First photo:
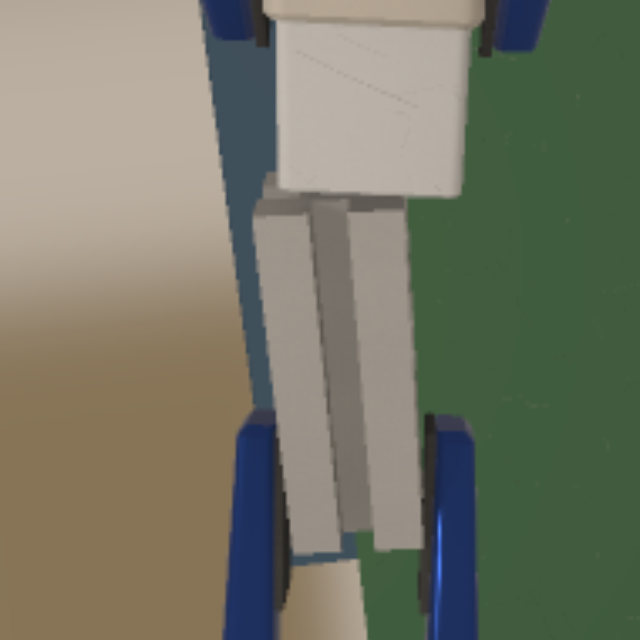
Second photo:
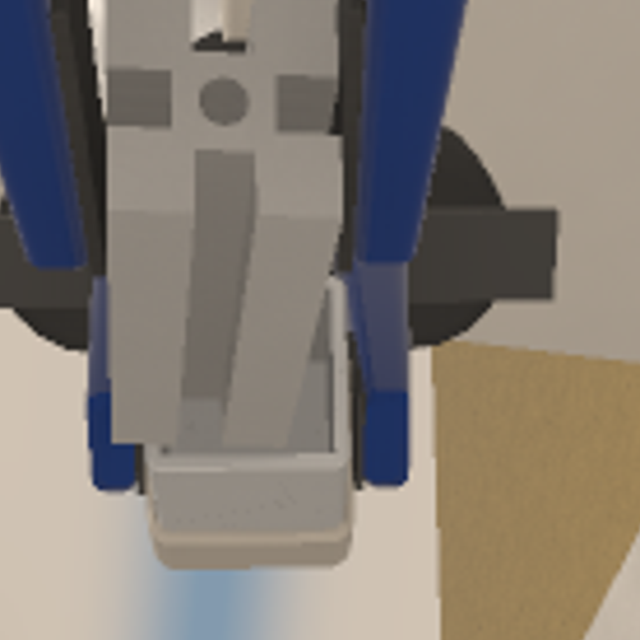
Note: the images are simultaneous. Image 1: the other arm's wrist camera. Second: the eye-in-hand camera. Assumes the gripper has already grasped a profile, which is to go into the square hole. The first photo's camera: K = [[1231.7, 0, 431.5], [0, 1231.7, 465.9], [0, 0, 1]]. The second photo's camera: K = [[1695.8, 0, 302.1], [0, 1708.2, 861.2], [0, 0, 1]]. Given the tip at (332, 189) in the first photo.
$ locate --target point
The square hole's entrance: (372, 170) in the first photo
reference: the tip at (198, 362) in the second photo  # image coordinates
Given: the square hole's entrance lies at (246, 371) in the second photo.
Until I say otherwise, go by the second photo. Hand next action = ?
Tilt the profile's rear end 5° to the left, pivoting on its tip. Move the profile 6 mm to the right. Then slide it straight in.
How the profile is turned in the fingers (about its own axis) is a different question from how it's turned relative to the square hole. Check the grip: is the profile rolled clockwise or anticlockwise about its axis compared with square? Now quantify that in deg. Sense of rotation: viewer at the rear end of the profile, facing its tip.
0°
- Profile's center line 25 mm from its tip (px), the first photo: (346, 354)
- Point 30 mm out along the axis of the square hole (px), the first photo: (368, 370)
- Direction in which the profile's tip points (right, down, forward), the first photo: [-0.04, -0.86, -0.50]
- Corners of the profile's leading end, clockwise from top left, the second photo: (110, 276), (282, 281), (285, 447), (111, 444)
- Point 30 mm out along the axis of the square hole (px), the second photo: (240, 241)
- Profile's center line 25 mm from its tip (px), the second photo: (208, 260)
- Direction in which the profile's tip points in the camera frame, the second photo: [-0.10, 0.12, 0.99]
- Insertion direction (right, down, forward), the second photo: [-0.01, 0.15, 0.99]
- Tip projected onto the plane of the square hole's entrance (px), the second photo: (199, 373)
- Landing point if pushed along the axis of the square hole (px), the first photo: (332, 168)
